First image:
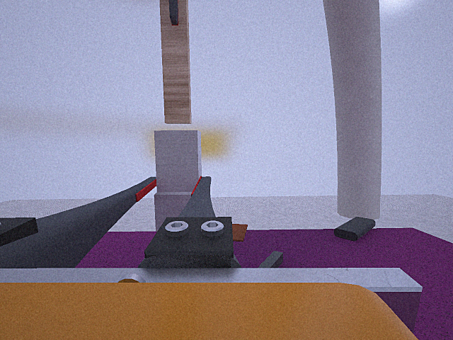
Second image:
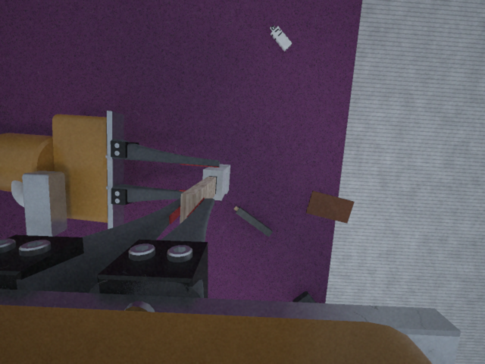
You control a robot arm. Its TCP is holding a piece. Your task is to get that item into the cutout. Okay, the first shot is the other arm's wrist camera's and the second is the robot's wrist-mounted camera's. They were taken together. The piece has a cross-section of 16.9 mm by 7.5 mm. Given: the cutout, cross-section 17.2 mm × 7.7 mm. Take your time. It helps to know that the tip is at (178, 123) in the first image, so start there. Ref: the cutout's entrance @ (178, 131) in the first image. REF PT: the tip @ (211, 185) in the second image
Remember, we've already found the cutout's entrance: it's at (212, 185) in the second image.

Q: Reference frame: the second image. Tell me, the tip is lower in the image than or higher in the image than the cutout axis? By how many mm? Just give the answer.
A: 0.1 mm higher
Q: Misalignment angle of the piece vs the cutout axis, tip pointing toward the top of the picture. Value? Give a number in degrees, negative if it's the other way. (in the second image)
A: 0
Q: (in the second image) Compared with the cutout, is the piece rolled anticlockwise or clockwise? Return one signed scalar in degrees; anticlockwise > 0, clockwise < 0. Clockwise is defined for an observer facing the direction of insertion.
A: 0
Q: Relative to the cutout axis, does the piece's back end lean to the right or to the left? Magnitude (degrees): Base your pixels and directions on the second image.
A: 0 degrees
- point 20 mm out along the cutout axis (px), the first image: (177, 101)
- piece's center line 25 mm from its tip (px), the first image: (177, 85)
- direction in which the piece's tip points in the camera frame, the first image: [0.01, 0.99, 0.12]
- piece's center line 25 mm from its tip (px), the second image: (206, 190)
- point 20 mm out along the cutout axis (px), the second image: (208, 188)
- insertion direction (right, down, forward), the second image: [0.03, -0.14, 0.99]
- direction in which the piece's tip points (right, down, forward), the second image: [0.03, -0.14, 0.99]
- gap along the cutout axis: 5.3 mm
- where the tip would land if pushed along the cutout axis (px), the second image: (212, 185)
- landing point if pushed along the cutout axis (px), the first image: (178, 131)
